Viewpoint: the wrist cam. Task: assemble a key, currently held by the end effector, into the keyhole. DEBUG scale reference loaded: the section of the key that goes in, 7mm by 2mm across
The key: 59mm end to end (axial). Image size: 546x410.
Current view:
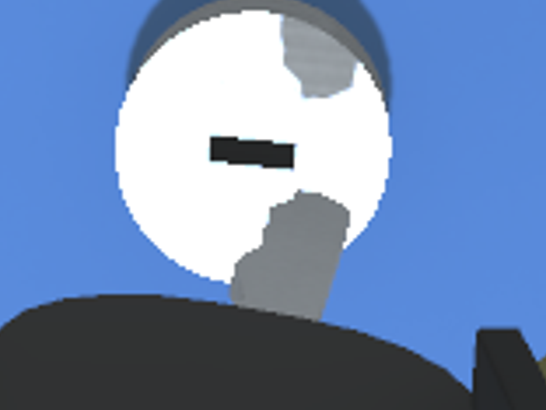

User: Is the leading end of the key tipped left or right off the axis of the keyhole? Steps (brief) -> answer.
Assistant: Leading end at [308, 204]
30 mm back along its center line: [259, 326]
If it were straight, that would be at [304, 333]
The difference has a component of 44.8 px left
At about 15.86 px/mm, that's 44.8 / 15.86 = 2.8 mm
Its back end leans asin(2.8 / 30) = 5° that way, so its leading end points right
So: Right
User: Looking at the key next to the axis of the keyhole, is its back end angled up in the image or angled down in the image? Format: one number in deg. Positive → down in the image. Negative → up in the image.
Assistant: -1
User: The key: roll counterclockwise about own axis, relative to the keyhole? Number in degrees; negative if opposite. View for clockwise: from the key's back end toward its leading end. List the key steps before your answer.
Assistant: Across its leading end, its midline runs from [295, 201] to [322, 206]
Matched to the keyhole, that would run from [295, 202] to [322, 205]
So it's rolled about 2° clockwise
So: -2
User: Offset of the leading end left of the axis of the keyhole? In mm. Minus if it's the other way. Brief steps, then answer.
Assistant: Leading end at [308, 204], keyhole at [251, 152]
Gap along the axis ≈ 14.3 mm
Pushed straight in, it lands at [310, 157]
Its miss has a component of 58.5 px right
Scale that way ≈ 11.97 px/mm
Offset = 58.5 / 11.97 = 4.9 mm
So: -4.9
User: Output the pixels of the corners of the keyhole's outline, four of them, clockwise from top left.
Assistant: [210, 134], [296, 143], [293, 170], [207, 161]
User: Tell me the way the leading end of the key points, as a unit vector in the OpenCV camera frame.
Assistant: [0.20, -0.42, 0.88]
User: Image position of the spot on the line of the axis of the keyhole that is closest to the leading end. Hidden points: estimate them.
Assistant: [245, 198]
